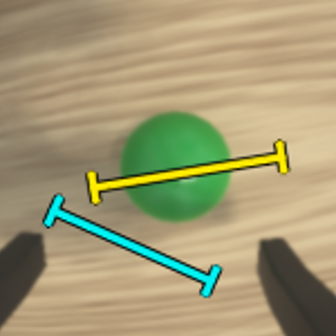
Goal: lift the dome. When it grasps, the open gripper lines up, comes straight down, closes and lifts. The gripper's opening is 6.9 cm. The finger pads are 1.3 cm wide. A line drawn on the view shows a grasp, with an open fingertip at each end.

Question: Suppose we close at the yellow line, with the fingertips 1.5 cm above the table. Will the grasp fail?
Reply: Yes.
